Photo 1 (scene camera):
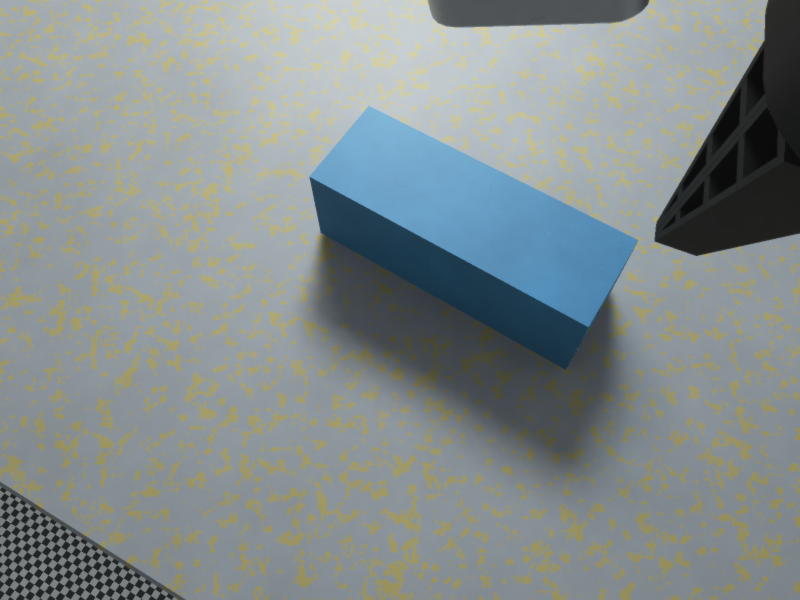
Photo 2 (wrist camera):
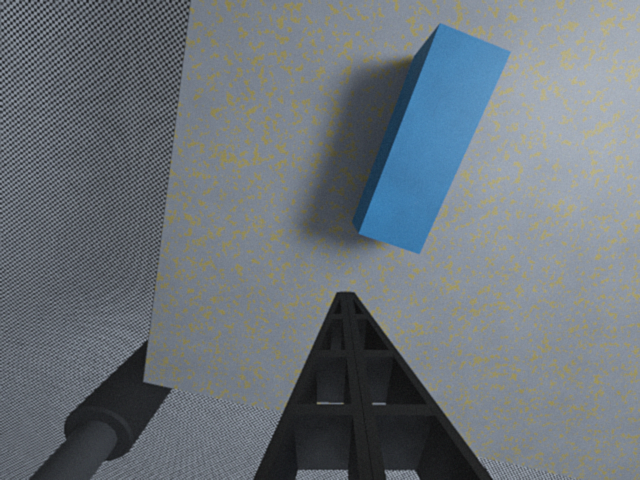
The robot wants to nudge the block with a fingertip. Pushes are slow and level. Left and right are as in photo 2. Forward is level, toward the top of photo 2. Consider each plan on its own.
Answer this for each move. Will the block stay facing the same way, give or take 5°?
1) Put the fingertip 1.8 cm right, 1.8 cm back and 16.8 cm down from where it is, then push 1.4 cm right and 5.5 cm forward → No.
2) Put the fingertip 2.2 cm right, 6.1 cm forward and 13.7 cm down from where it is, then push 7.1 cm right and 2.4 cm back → No.
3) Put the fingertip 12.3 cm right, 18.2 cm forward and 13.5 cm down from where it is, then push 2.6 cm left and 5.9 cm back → Yes.
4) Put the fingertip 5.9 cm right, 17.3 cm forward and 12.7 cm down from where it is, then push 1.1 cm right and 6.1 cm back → No.
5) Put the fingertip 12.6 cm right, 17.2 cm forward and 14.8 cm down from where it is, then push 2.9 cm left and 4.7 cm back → Yes.
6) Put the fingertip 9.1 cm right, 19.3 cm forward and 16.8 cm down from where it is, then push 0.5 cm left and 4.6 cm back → Yes.
